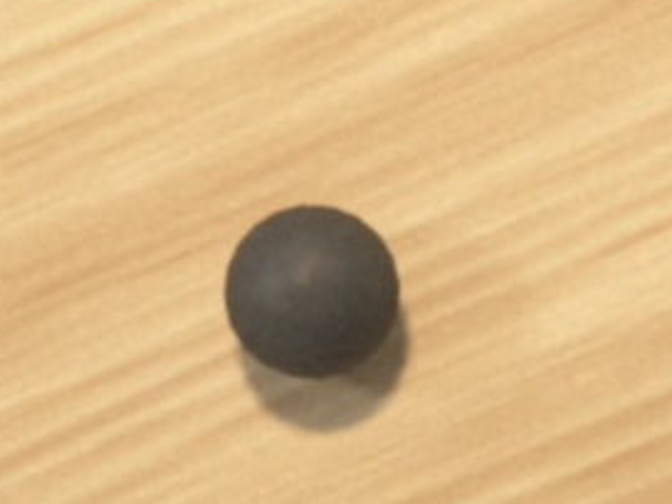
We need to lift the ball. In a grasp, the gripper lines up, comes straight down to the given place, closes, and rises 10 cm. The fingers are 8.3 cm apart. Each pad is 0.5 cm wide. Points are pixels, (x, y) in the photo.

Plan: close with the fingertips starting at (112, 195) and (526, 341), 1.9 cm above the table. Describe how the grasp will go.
It's held firmly, and lifts cleanly.
